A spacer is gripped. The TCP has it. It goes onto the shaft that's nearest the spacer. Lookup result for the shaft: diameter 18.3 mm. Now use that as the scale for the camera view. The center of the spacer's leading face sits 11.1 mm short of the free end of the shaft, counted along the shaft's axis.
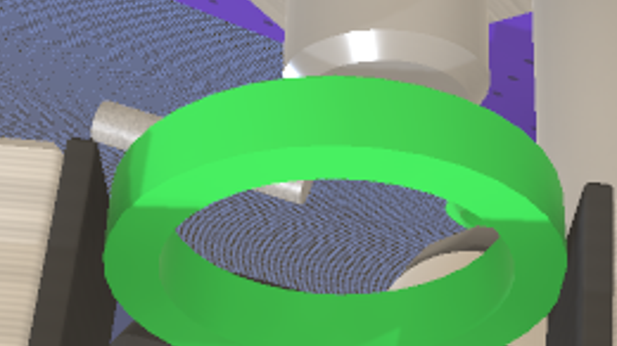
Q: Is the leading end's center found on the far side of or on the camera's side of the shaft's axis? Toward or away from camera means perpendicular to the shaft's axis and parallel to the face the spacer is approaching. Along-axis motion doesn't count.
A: camera's side

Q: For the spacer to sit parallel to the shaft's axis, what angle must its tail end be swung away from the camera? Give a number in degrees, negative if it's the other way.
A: 7

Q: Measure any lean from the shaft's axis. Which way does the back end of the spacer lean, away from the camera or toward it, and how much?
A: Toward the camera, 7 degrees.

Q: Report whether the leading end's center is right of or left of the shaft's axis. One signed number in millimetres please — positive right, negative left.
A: -3.9

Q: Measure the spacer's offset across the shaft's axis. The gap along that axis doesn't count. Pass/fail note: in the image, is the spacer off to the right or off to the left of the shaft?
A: Off to the left
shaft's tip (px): (386, 102)
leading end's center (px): (338, 209)
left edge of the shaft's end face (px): (302, 100)
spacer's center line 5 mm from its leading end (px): (337, 260)
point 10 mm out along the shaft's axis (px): (384, 205)
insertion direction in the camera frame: [-0.01, -0.89, 0.45]
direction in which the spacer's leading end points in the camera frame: [-0.02, -0.83, 0.56]
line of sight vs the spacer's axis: 57°
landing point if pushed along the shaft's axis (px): (341, 93)
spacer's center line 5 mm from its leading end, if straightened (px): (337, 263)
